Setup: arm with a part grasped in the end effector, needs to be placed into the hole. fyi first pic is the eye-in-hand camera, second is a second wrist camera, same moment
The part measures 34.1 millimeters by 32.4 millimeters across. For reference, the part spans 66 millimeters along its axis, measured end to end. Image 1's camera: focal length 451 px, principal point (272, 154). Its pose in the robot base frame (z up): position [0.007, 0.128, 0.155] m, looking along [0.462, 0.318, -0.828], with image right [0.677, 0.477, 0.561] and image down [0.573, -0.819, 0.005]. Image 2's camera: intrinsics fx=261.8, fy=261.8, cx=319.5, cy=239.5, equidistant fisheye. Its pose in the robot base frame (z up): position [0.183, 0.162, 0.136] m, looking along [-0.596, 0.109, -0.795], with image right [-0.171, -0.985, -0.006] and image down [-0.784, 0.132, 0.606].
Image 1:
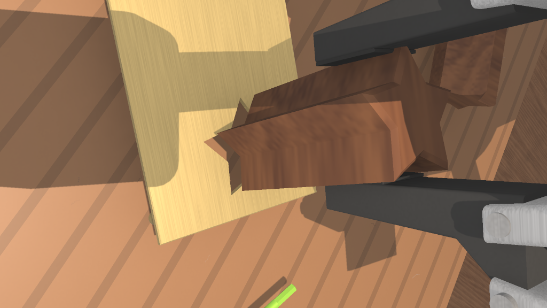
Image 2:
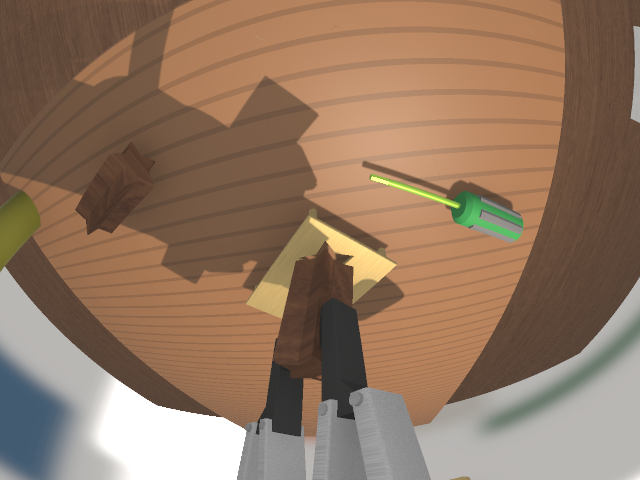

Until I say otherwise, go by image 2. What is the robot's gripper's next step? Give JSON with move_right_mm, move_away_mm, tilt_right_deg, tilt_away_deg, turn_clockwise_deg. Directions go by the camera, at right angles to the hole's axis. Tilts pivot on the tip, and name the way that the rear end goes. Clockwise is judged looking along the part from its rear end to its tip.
{"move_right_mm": 1.4, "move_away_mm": 0.4, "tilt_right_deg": 6, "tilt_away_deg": -3, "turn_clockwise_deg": -6}
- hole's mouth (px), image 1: (249, 147)
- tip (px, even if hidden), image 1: (259, 145)
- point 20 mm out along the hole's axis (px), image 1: (281, 147)
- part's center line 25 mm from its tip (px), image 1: (305, 136)
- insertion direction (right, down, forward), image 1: [-0.56, 0.00, 0.83]
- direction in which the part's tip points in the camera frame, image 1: [-0.59, 0.10, 0.80]
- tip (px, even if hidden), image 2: (324, 268)
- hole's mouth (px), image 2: (326, 263)
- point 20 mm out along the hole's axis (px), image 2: (326, 287)
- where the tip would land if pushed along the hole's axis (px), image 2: (324, 263)
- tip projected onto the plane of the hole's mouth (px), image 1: (252, 145)
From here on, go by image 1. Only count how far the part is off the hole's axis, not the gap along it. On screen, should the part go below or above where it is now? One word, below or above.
below
